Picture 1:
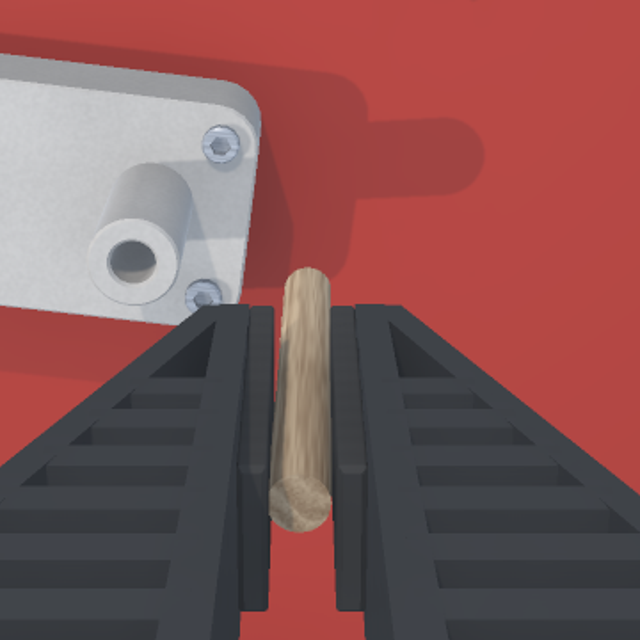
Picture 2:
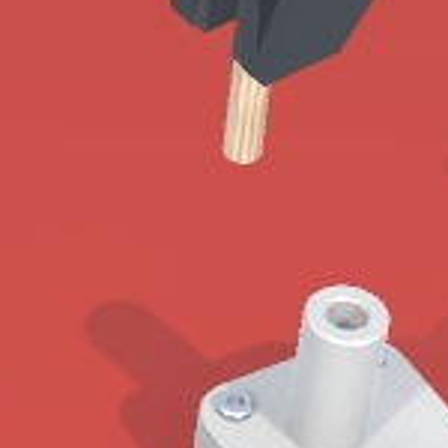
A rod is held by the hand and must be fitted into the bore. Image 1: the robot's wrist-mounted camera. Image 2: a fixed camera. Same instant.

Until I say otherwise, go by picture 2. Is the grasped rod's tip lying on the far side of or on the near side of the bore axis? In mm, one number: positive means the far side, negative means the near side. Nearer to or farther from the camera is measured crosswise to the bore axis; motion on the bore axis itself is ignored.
13.4

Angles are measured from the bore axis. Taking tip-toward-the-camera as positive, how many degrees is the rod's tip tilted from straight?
-2.1 degrees

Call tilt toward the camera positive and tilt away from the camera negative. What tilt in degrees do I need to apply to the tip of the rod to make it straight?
+2.1°

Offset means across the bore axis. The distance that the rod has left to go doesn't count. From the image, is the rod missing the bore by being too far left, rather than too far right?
Yes

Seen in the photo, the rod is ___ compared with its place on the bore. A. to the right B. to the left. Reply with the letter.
B
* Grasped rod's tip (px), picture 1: (307, 289)
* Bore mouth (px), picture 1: (132, 263)
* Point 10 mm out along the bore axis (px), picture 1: (123, 294)
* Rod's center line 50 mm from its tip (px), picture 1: (299, 500)
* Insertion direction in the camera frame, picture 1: [0.00, -0.28, 0.96]
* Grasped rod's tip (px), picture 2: (241, 150)
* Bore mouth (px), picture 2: (347, 313)
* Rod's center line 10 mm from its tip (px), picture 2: (248, 99)
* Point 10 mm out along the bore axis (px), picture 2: (356, 262)
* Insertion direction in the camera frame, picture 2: [-0.04, 0.75, 0.67]
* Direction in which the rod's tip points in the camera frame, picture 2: [-0.02, 0.72, 0.69]
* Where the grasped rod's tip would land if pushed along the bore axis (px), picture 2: (230, 229)
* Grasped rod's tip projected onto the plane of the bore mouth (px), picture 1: (307, 242)
